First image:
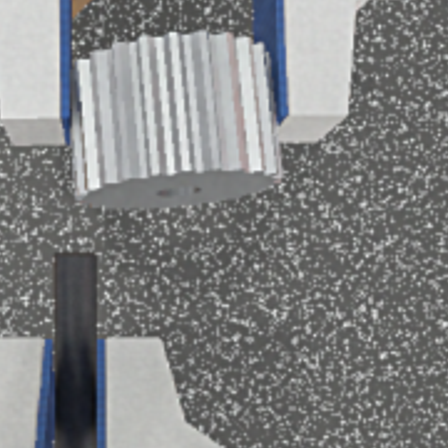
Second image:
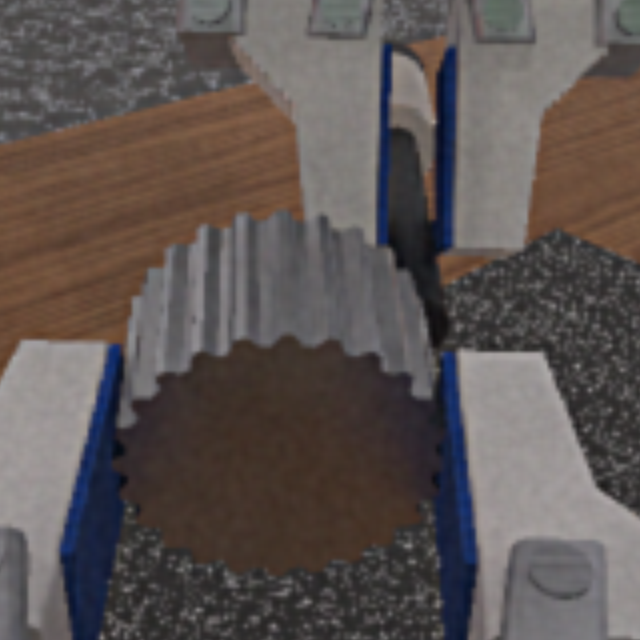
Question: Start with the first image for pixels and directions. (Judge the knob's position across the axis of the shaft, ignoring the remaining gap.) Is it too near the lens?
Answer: Yes
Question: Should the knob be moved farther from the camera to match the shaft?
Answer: Yes
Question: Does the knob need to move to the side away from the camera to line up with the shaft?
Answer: Yes
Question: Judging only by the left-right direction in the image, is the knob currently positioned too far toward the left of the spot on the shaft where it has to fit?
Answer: No
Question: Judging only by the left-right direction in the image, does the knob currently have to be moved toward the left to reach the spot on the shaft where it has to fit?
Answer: Yes
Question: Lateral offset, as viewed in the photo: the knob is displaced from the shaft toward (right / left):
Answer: Right
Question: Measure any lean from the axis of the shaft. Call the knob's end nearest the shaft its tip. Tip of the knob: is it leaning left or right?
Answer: Right.
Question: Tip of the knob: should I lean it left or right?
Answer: Left.
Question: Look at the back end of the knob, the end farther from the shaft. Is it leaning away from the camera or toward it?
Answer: Away
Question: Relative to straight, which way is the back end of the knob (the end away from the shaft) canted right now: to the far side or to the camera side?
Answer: Far side
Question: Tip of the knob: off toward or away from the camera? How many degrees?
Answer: Toward, 12°
